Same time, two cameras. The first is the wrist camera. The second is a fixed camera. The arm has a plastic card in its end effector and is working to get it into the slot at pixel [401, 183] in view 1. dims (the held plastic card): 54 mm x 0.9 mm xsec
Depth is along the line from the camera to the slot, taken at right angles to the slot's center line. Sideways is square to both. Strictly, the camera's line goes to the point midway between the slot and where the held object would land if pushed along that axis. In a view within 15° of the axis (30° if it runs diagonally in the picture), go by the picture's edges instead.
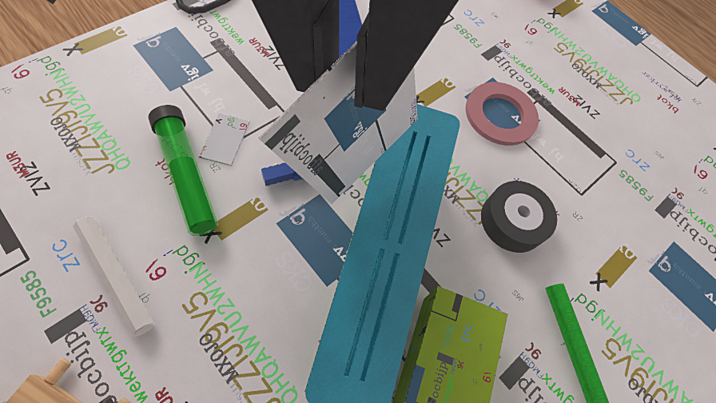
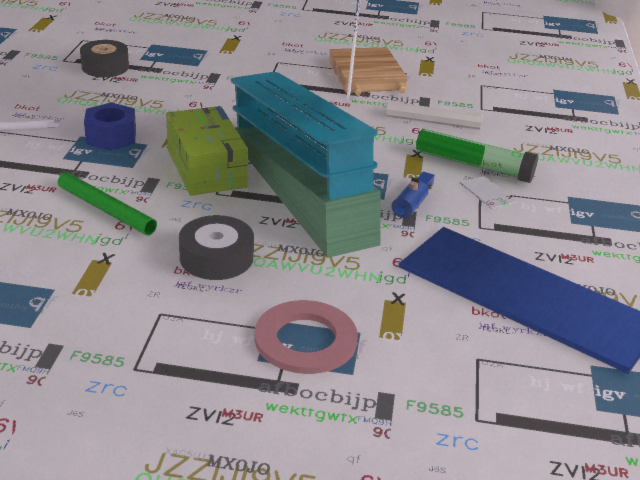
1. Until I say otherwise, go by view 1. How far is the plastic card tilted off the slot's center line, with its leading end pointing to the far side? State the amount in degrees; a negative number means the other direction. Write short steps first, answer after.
Leading end at [374, 161]
50 mm back along its center line: [356, 118]
If it were straight, that would be at [391, 106]
The difference has a component of 22.3 px to the near side
At about 2.67 px/mm, that's 22.3 / 2.67 = 8.4 mm
Its tail end leans asin(8.4 / 50) = 10° that way, so its leading end points to the far side
So: 10
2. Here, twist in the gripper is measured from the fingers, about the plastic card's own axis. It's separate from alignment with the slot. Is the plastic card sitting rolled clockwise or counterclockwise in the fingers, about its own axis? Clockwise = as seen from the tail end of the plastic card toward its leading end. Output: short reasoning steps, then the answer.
Across its leading end, its midline runs from [333, 201] to [414, 121]
Square in the fingers, that would run from [358, 215] to [389, 108]
So it's rolled about 30° clockwise
So: Clockwise
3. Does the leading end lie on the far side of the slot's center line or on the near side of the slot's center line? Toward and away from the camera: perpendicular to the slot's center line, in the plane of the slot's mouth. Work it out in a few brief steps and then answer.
View 1: leading end at [374, 161], slot at [401, 183]
View 2: leading end at [348, 96], slot at [323, 115]
Let g be the gap along the axis, d the offset away from view 1's camera, and s the offset to the right in view 1
s ≈ -15.3 mm
In view 1 it looks 3.0 mm out along the axis: 0.36 g + 0.93 d + 0.1 s = 3.0
In view 2 it looks 10.8 mm out along the axis: 0.95 g - 0.29 d - 0.1 s = 10.8
Solving: g = 10.1 mm, d = 1.0 mm
So: Far side
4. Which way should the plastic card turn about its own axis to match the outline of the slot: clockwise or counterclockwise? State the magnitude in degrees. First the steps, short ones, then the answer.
Across its leading end, its midline runs from [333, 201] to [414, 121]
Matched to the slot, that would run from [358, 215] to [389, 108]
So it's rolled about 30° clockwise
So: Counterclockwise, 30°
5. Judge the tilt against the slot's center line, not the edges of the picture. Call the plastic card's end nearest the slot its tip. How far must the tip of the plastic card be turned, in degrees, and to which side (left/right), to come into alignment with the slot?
11 degrees, left
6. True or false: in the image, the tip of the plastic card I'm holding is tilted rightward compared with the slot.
True
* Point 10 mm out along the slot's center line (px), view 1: [405, 176]
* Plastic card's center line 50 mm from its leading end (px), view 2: [358, 7]
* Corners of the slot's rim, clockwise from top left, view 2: [302, 103], [305, 103], [346, 128], [343, 128]
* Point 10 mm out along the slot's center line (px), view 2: [323, 98]
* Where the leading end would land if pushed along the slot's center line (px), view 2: [348, 112]
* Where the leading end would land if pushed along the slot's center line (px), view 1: [371, 168]
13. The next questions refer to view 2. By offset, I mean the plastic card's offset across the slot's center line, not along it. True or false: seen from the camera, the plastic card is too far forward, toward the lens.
False
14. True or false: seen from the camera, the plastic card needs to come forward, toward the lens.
True
